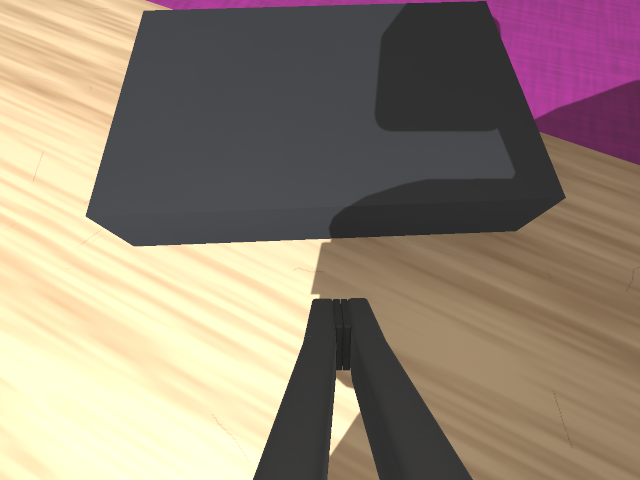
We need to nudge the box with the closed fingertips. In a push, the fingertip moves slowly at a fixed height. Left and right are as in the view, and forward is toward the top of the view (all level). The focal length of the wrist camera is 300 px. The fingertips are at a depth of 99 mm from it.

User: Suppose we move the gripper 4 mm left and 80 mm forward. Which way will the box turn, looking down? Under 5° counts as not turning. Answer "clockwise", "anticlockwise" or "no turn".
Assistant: no turn

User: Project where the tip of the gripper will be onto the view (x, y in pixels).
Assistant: (325, 129)

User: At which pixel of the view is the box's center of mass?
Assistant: (321, 115)

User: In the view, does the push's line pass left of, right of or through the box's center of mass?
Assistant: Through it
